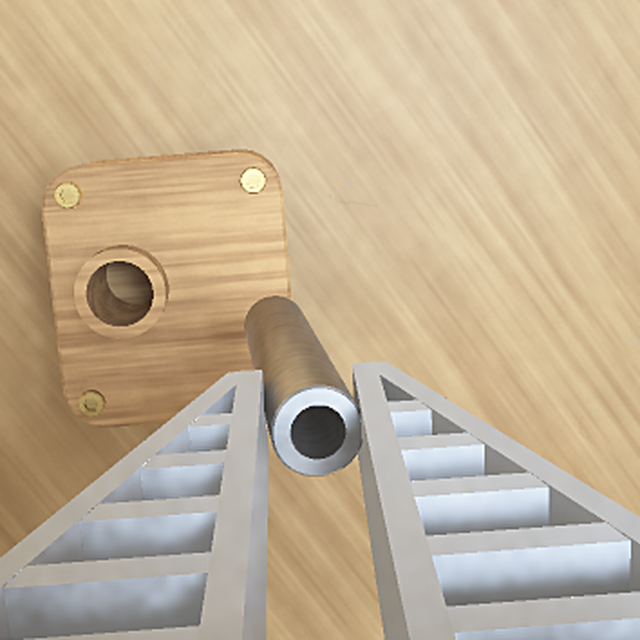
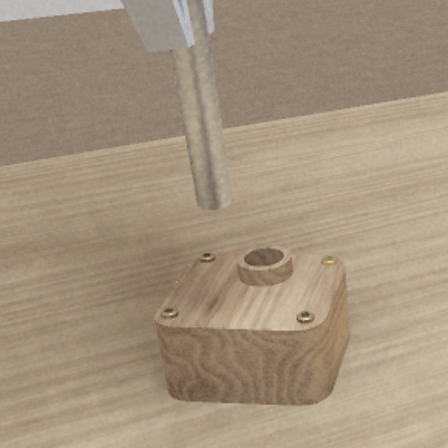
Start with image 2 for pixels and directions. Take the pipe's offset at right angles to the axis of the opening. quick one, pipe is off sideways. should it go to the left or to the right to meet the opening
to the right
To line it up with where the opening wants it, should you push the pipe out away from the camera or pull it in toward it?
Push out
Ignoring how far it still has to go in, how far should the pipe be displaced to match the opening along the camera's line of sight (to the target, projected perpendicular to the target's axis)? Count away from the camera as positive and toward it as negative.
+26 mm
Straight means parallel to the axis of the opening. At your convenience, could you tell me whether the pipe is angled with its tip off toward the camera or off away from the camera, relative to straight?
Away
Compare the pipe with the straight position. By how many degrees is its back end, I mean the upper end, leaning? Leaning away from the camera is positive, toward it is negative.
-4°
